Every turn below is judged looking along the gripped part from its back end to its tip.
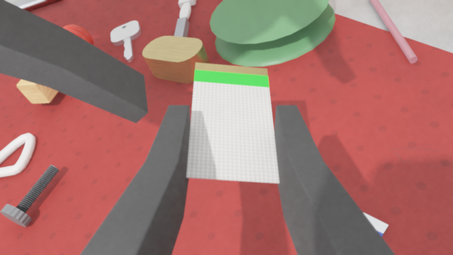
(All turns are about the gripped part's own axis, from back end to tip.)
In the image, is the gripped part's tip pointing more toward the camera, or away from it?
Away
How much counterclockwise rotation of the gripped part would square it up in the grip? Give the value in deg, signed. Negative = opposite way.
6.5
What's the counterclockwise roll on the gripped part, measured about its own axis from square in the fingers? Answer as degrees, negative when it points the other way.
-6.5
